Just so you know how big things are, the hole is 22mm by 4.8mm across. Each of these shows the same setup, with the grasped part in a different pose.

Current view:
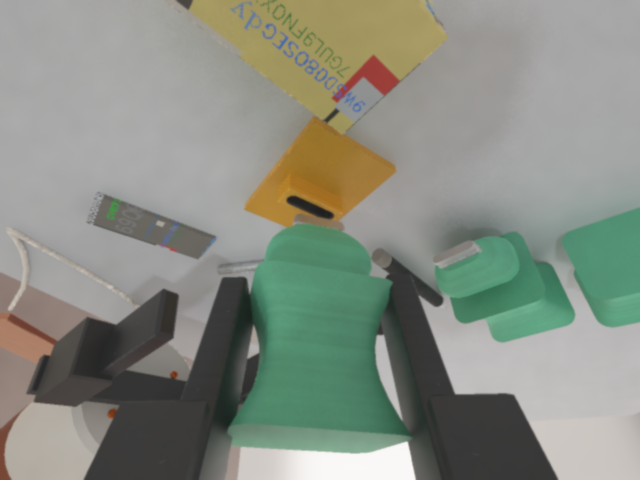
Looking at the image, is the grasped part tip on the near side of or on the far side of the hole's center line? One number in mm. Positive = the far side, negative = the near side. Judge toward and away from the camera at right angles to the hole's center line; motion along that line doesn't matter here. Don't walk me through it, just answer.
+1.4
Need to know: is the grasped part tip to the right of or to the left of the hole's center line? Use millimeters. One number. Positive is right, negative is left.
+3.5
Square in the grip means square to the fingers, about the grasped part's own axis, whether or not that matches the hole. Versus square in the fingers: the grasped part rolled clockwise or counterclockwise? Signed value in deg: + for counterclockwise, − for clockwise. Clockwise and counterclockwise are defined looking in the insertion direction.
-15
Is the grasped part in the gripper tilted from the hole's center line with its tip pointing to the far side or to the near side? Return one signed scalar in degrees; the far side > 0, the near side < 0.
+2
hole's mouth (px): (310, 208)

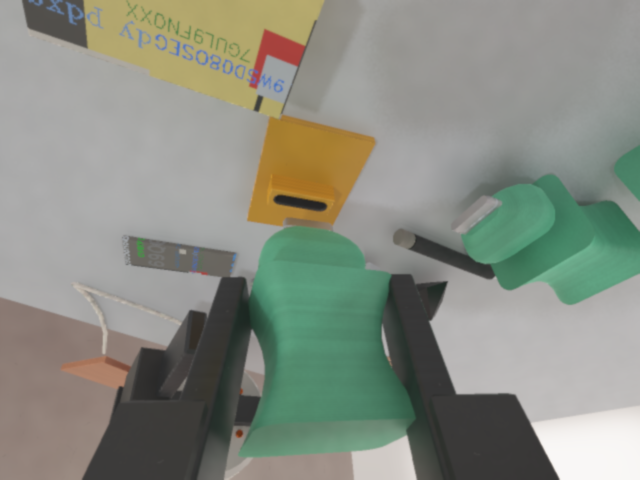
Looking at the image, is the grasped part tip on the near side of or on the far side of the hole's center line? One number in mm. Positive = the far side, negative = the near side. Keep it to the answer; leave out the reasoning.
+5.4
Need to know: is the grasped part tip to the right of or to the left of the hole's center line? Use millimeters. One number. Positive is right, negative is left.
+2.7
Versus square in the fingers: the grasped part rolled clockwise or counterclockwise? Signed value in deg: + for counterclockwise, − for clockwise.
-17
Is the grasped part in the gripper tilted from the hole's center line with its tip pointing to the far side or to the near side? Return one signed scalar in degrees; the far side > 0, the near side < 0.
+2
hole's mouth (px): (300, 203)

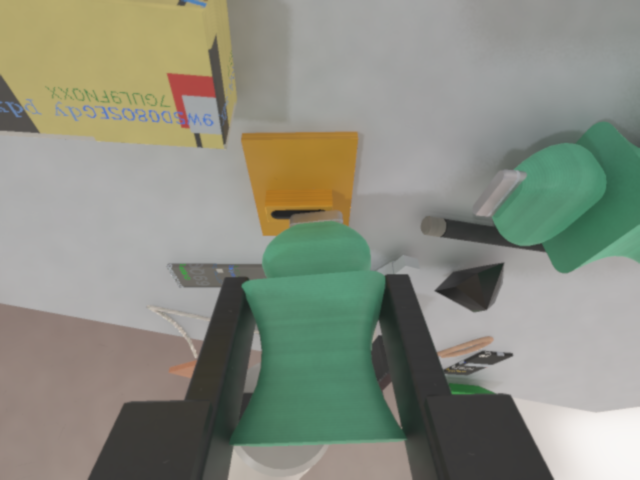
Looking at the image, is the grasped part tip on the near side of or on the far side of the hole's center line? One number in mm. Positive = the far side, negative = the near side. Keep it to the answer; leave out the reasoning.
+0.1
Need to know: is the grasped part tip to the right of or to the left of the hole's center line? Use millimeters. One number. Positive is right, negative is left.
+6.8
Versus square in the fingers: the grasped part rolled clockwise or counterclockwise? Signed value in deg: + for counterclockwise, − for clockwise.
+8
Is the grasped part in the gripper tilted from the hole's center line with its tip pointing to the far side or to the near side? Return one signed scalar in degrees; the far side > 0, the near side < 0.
-4
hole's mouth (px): (299, 214)

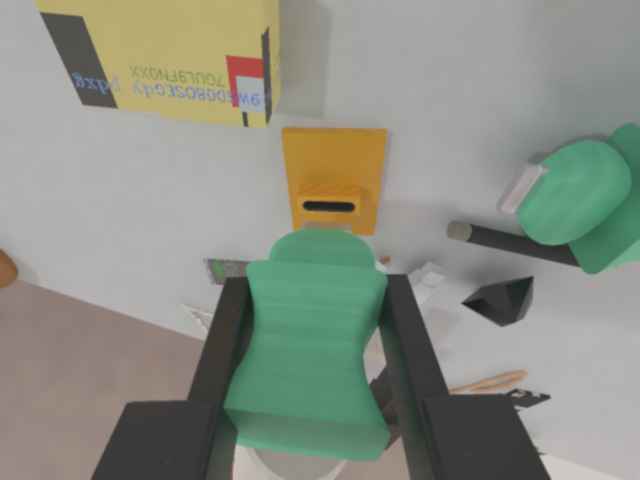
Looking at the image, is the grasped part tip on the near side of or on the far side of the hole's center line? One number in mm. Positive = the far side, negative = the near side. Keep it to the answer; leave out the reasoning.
+2.2
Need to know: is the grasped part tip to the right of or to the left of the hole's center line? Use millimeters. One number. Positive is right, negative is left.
+0.2
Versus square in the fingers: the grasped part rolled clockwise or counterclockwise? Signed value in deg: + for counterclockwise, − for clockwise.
+2
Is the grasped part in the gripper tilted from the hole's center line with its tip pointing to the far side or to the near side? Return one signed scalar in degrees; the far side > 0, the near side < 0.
0
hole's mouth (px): (328, 206)

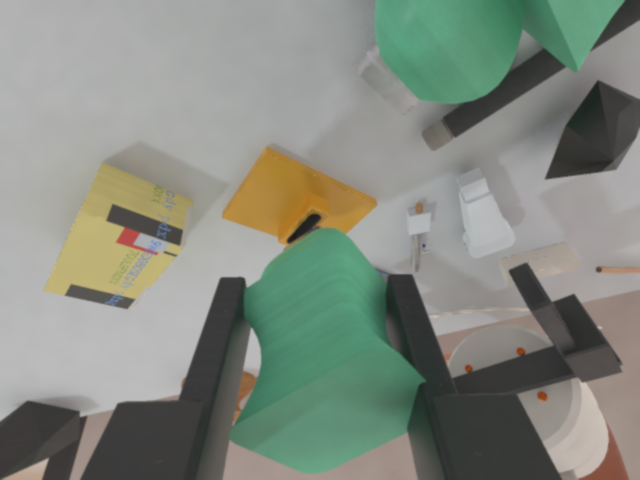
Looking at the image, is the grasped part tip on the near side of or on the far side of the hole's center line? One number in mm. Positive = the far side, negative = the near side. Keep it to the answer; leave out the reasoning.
+1.9
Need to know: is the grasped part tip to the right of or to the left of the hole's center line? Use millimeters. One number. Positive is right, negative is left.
-0.6
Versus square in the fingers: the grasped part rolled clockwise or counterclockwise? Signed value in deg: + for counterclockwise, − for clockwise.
+34
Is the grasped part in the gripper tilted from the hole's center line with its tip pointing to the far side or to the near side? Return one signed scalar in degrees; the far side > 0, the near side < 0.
+16
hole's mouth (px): (303, 229)

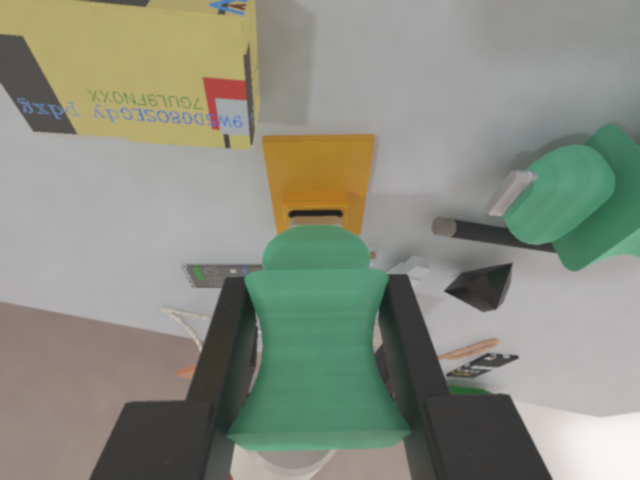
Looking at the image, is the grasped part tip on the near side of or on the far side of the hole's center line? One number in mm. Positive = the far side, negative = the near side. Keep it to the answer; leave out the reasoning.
0.0
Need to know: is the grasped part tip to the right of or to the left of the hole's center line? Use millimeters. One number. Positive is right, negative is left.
0.0
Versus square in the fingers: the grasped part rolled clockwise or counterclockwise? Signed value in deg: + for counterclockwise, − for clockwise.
0
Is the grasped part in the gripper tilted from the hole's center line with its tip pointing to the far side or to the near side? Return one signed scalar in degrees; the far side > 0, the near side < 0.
0
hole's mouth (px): (315, 214)

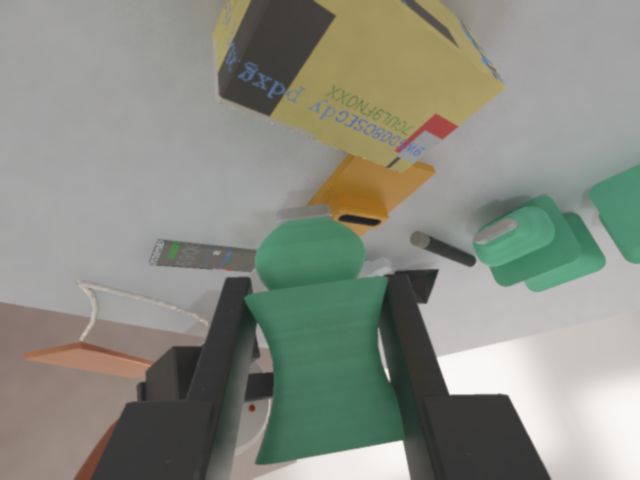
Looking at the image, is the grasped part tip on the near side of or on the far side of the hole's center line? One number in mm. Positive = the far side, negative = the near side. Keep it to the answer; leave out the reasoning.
-23.1
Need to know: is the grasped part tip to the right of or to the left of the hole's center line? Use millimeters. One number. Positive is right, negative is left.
-22.4
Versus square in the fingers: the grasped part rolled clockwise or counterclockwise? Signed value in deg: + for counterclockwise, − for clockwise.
-1
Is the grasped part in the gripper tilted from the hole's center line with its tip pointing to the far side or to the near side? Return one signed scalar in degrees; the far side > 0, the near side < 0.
-5
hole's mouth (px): (360, 220)
